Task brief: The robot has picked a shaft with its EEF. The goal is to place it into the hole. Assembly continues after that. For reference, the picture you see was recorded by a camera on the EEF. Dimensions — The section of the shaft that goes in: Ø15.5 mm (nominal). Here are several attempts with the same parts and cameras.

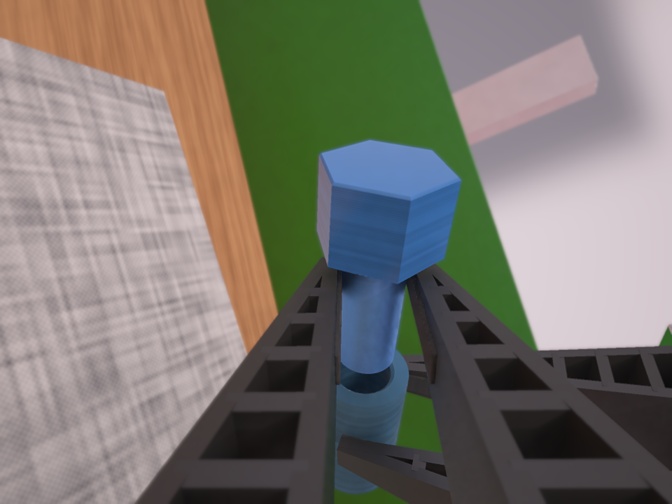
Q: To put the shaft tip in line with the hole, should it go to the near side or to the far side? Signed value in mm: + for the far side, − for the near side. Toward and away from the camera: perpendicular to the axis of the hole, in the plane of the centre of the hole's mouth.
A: 0.0

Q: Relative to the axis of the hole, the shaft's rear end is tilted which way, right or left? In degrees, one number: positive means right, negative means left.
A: 0

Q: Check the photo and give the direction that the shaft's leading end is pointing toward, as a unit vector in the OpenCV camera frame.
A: [-0.05, 0.83, 0.55]

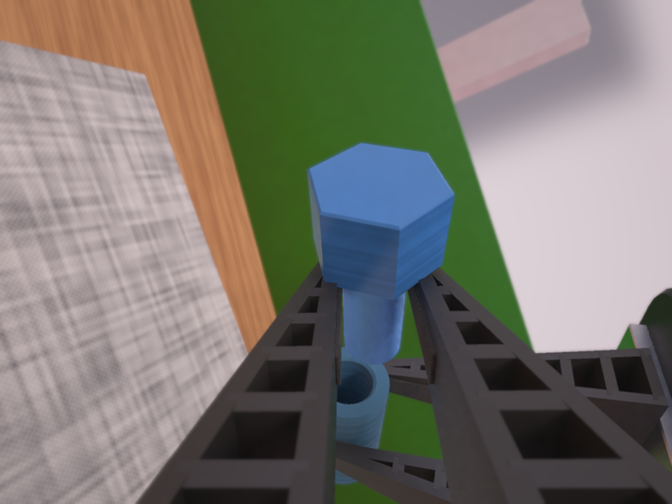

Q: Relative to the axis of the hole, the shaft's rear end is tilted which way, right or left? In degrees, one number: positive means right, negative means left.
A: -3

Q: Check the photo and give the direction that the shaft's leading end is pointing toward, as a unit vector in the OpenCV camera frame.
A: [0.03, 0.72, 0.69]

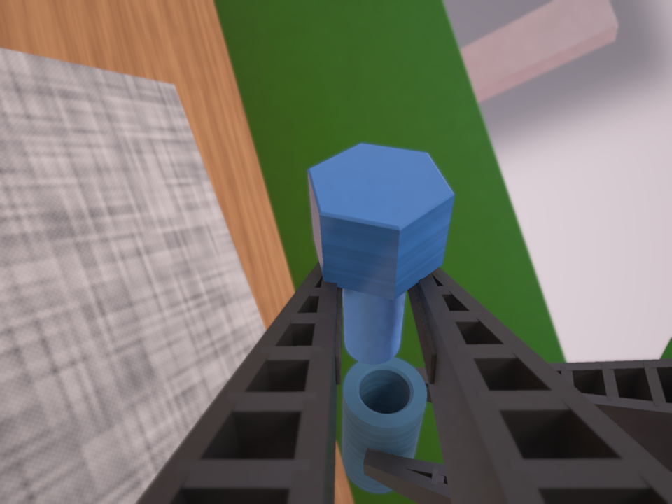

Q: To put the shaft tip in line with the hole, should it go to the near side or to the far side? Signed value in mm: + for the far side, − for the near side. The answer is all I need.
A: -1.1

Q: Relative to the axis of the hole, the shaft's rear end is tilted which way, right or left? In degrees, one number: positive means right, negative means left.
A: -1

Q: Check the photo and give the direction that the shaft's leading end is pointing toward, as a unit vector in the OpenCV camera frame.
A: [0.03, 0.72, 0.69]

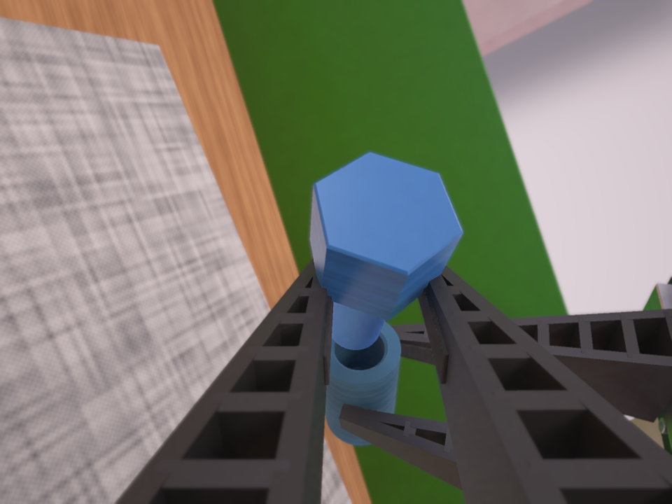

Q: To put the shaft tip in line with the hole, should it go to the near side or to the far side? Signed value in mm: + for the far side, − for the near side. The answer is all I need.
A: 0.6

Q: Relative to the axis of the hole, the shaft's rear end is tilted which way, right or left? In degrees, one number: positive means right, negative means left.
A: 7

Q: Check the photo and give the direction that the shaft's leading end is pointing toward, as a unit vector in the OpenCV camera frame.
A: [-0.08, 0.55, 0.83]

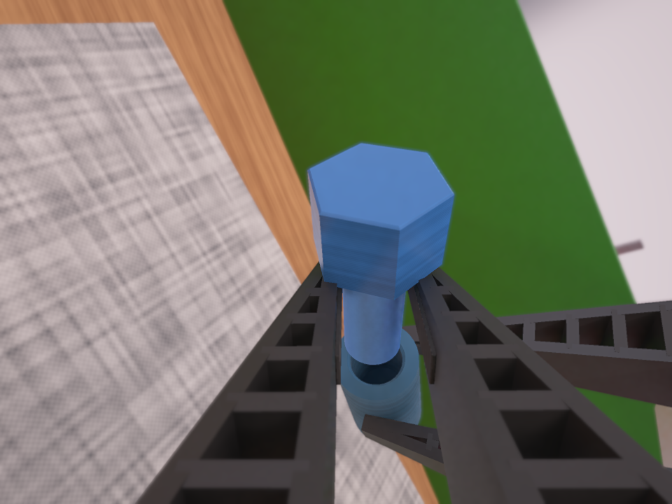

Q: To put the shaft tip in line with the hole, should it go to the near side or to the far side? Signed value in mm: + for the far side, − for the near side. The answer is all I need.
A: 0.0

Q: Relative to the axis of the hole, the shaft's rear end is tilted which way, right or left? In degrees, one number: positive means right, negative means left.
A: 8

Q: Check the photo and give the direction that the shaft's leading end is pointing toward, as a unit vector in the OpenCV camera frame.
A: [0.03, 0.72, 0.69]

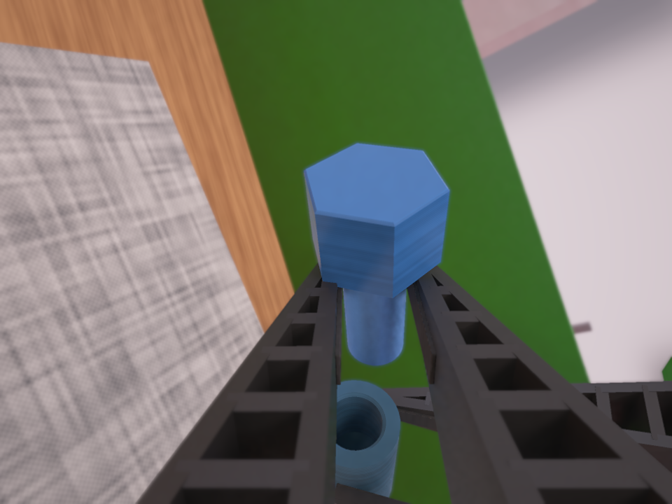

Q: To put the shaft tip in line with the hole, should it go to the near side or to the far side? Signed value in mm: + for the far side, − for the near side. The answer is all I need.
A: -15.6

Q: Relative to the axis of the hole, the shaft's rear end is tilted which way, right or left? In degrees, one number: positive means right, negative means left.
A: -2

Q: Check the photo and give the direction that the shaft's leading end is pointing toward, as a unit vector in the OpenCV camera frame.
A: [0.07, 0.73, 0.68]

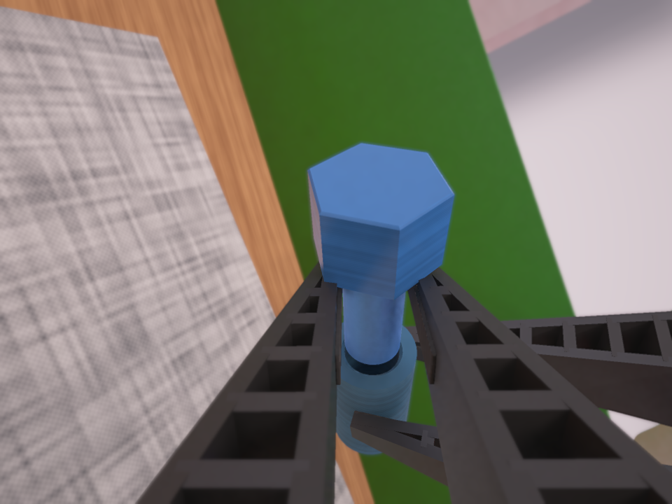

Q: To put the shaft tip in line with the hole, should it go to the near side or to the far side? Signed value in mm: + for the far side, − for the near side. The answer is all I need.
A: 0.0

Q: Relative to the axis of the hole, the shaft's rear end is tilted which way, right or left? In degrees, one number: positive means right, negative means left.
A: 0

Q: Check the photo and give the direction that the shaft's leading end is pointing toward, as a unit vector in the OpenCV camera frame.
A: [0.03, 0.72, 0.69]

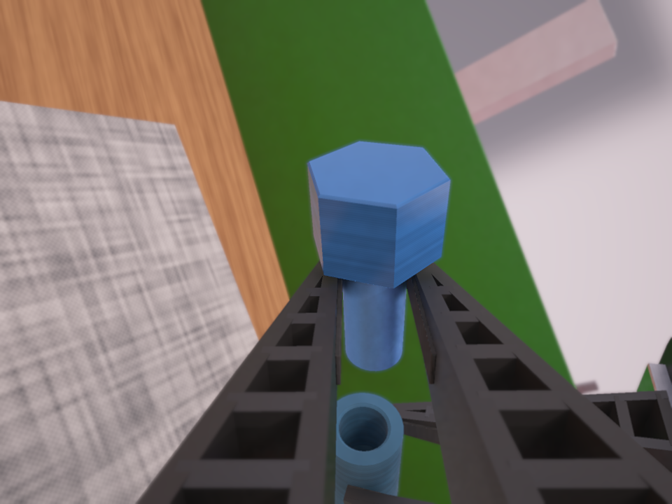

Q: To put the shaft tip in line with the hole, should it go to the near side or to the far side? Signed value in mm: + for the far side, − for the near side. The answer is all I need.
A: -1.5

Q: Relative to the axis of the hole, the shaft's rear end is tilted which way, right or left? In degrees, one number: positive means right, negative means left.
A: -1

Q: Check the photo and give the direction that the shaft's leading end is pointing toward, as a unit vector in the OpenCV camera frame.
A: [0.04, 0.80, 0.60]
